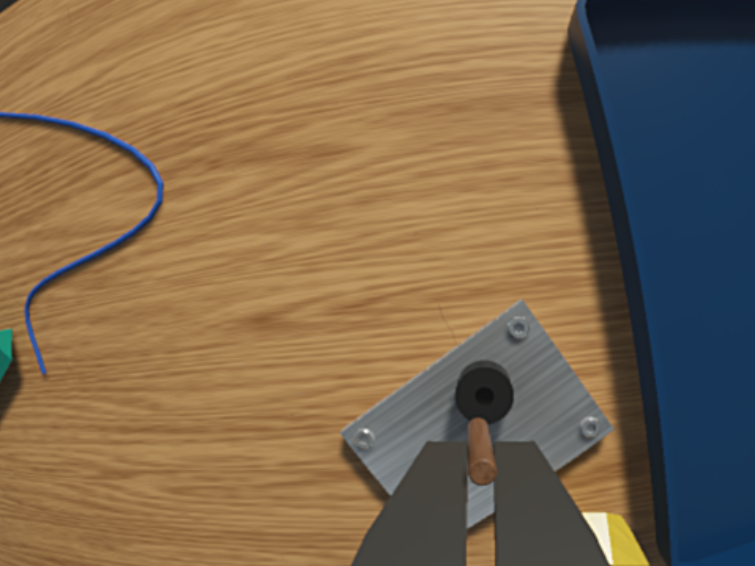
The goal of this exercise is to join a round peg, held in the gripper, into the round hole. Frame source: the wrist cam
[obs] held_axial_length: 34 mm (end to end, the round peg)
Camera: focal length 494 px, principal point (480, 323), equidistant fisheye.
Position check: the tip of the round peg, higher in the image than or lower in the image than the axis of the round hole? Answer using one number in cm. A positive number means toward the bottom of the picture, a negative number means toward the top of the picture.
0.29
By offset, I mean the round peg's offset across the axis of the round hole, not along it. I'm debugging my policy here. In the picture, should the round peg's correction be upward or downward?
Upward
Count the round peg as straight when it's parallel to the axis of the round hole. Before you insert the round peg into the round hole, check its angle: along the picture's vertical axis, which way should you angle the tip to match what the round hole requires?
Up
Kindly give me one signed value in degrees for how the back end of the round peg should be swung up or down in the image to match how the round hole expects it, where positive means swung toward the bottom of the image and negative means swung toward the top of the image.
+5°
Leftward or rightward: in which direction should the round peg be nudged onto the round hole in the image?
Rightward
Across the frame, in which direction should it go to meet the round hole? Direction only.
right
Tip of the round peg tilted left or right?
Left
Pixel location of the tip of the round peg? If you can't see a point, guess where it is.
(477, 427)
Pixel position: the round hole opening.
(484, 396)
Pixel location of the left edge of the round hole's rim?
(474, 396)
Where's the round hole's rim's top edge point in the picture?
(484, 387)
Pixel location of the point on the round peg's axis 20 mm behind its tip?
(480, 450)
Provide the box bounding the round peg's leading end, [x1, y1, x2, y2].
[467, 417, 488, 437]
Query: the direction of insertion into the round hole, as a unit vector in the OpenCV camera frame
[0.00, -0.10, 1.00]
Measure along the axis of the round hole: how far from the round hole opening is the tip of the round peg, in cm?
Can't tell exactly from nearly end-on: roughly 1.20 to 2.60 cm. A side view would help.
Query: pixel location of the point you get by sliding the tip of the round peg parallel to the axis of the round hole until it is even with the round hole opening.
(478, 406)
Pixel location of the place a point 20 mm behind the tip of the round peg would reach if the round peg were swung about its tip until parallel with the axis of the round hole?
(477, 459)
